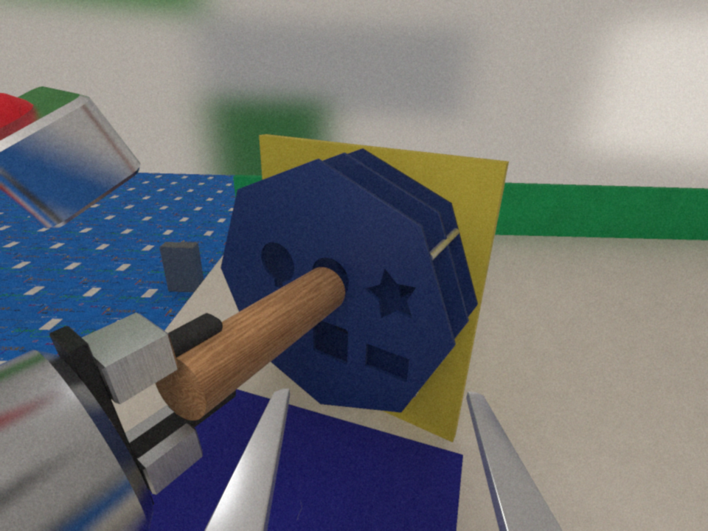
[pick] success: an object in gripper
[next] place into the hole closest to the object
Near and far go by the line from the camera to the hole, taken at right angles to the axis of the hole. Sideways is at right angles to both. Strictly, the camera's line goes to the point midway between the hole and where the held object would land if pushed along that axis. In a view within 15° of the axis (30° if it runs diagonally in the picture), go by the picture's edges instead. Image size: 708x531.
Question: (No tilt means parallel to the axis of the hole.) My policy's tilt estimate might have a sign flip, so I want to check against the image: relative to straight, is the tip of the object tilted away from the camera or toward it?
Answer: The tip is tilted away from the camera.
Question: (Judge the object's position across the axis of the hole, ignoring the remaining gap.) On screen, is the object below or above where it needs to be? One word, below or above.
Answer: below
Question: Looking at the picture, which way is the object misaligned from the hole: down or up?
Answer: Down
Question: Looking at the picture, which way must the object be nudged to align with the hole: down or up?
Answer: Up
